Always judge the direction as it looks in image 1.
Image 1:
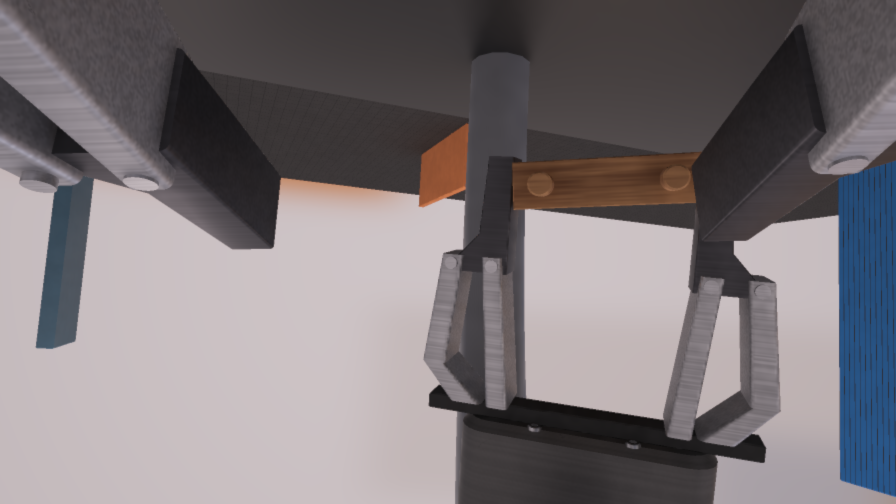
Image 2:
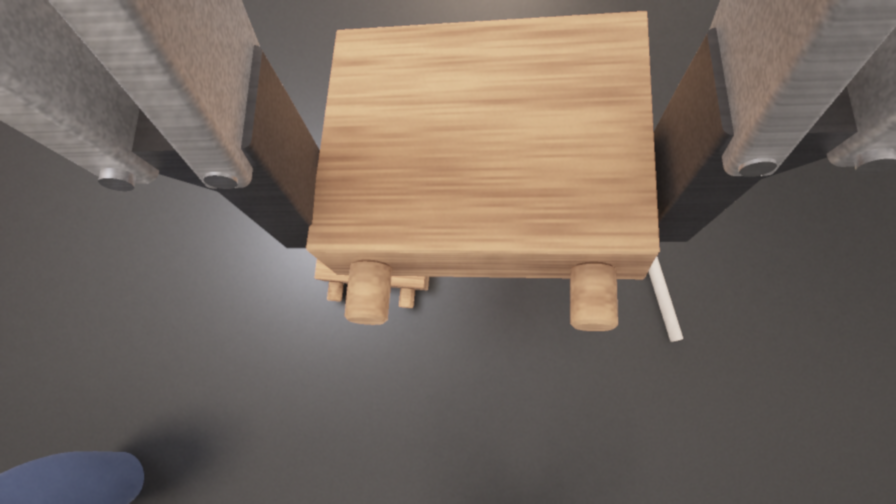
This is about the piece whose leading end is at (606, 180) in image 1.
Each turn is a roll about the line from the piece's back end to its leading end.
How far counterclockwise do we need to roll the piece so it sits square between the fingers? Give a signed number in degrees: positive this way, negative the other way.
-6
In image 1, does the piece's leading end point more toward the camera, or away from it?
toward
